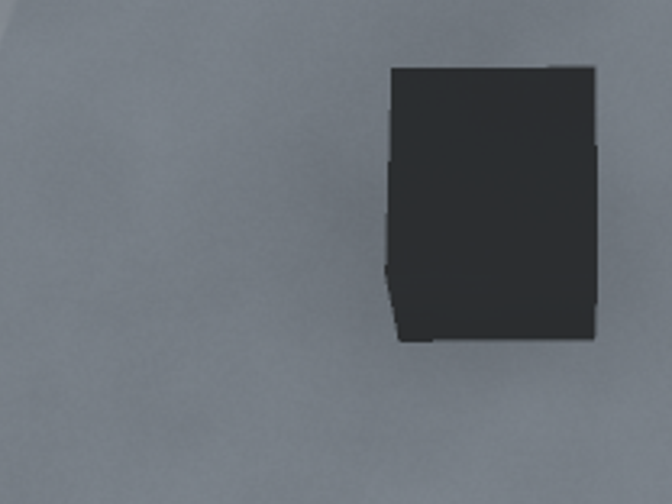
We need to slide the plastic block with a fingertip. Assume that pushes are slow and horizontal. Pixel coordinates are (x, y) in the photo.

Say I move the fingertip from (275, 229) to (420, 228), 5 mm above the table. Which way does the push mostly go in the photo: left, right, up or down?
right

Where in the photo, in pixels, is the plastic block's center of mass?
(495, 207)

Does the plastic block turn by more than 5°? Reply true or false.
false
